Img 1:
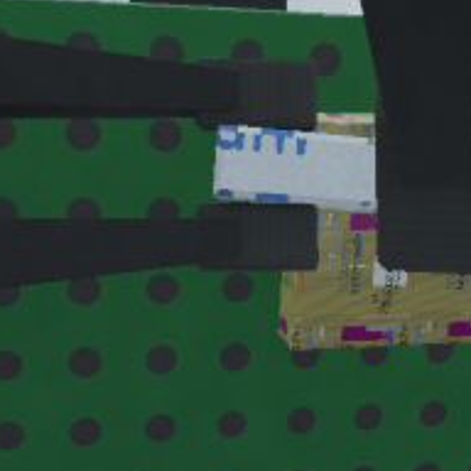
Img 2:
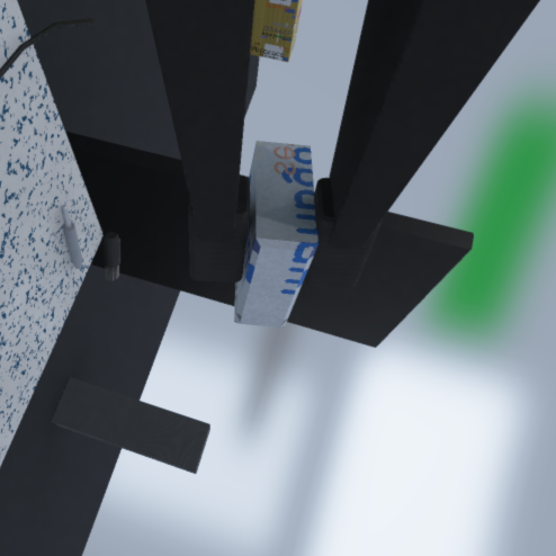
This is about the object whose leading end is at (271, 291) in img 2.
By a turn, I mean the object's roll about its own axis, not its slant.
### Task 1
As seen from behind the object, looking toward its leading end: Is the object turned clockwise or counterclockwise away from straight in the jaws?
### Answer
counterclockwise

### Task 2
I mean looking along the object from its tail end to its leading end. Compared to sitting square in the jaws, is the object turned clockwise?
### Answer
no

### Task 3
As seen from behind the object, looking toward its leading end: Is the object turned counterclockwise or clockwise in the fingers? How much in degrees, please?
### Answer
counterclockwise, 5°

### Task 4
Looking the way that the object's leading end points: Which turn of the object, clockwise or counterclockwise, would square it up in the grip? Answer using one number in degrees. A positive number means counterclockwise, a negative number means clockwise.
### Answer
-5
